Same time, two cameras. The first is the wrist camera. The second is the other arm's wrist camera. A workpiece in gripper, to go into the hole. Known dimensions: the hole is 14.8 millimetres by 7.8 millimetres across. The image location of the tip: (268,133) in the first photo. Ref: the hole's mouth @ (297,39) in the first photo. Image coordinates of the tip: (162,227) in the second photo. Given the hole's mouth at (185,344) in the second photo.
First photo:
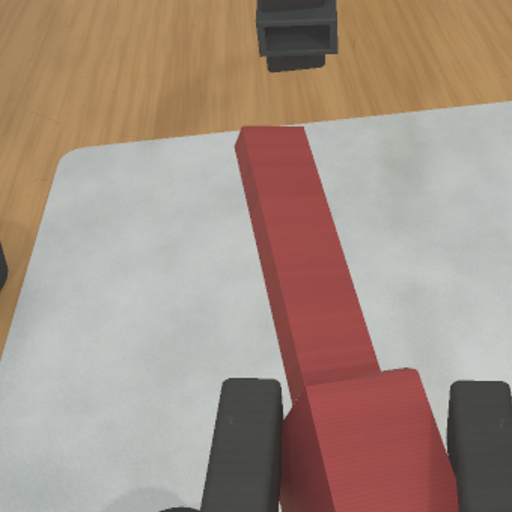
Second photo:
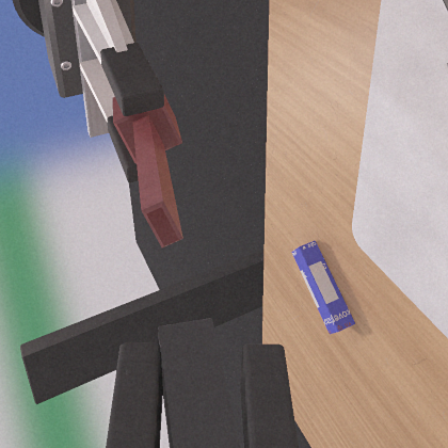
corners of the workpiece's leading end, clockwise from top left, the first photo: (244,125), (297,126), (290,139), (238,139)
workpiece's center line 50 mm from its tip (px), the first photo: (336,385)
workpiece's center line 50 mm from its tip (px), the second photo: (149,137)
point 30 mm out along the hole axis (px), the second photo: (166,234)
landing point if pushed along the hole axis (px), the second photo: (179,331)
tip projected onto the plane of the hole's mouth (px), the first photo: (272,36)

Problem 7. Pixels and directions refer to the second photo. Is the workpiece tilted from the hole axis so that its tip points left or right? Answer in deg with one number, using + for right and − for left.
0

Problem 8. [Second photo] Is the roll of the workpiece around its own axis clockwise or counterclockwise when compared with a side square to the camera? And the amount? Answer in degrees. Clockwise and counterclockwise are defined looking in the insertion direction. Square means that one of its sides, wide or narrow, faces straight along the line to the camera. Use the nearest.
clockwise, 17°

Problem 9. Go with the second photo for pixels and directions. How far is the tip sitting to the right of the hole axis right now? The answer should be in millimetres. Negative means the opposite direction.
-0.7

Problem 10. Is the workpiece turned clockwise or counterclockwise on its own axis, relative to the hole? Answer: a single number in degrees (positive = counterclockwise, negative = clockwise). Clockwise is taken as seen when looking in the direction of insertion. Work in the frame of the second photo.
-21

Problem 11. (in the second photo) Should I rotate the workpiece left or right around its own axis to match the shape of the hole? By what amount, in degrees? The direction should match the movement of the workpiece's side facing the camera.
right, 21°

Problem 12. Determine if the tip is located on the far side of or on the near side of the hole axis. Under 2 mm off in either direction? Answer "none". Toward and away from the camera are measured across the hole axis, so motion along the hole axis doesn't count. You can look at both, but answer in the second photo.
near side

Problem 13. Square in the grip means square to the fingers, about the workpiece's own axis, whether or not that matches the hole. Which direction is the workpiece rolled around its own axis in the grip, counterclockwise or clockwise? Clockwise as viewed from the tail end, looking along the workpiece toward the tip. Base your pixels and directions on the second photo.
clockwise

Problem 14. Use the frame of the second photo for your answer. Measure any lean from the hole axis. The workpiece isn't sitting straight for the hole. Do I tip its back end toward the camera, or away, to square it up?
Toward

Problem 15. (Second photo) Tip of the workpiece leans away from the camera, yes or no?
No
